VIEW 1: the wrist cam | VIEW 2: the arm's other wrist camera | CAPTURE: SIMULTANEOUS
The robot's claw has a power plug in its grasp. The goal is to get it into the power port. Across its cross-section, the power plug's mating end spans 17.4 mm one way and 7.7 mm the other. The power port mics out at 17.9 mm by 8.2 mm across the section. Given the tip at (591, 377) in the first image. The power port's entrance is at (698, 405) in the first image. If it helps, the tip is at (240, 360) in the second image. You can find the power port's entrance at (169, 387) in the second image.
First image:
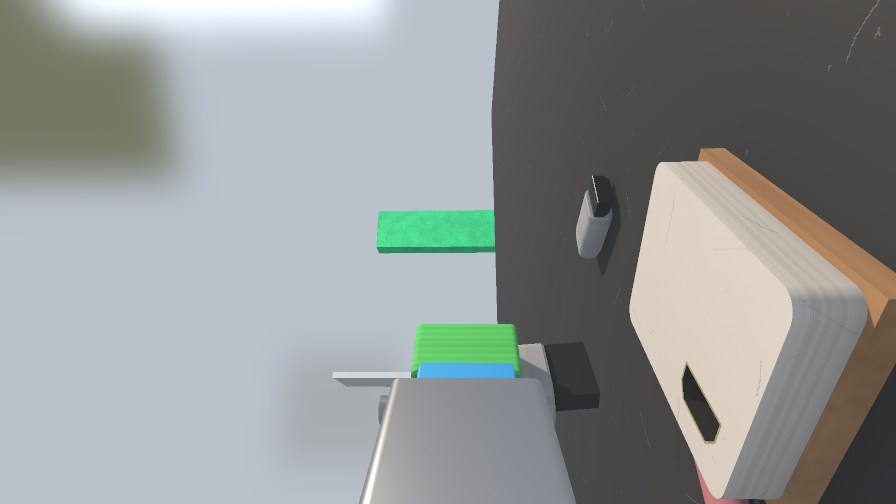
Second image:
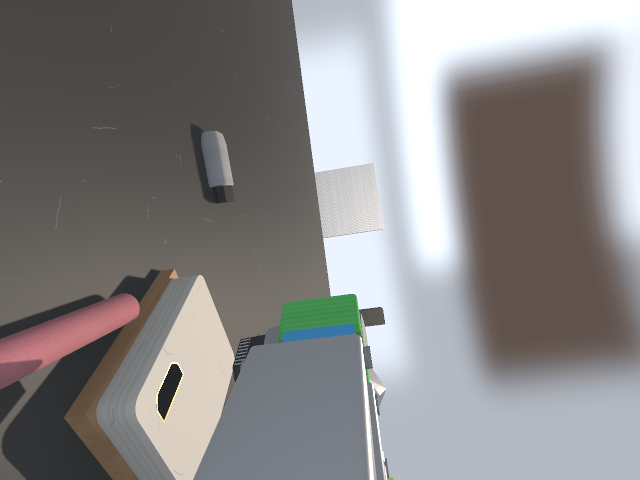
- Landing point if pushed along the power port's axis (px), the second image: (178, 367)
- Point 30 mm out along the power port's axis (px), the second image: (260, 377)
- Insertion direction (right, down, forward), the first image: [1.00, -0.01, -0.03]
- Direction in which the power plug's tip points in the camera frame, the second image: [-0.96, 0.22, 0.17]
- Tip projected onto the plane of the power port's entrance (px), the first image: (684, 377)
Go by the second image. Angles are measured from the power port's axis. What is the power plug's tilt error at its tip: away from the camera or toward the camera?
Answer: The tip is off by 4.7° away from the camera.
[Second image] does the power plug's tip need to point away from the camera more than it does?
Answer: no
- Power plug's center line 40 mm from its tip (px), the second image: (358, 339)
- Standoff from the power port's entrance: 2.18 cm
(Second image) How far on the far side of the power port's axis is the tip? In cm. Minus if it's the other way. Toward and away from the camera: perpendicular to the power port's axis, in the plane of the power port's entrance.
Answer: 0.60
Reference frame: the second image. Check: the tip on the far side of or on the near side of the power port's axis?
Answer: Far side
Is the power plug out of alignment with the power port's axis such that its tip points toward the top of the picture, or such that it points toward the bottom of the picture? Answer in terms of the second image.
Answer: Down
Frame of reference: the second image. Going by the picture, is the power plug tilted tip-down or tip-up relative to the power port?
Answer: tip-down
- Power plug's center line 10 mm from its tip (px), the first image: (548, 381)
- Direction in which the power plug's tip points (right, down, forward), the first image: [0.99, -0.10, -0.07]
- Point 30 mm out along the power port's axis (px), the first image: (562, 405)
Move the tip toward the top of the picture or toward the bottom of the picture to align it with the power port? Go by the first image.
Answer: Down
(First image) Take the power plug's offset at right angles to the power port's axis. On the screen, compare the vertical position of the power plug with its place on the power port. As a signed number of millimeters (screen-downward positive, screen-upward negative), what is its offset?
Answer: -6.1 mm
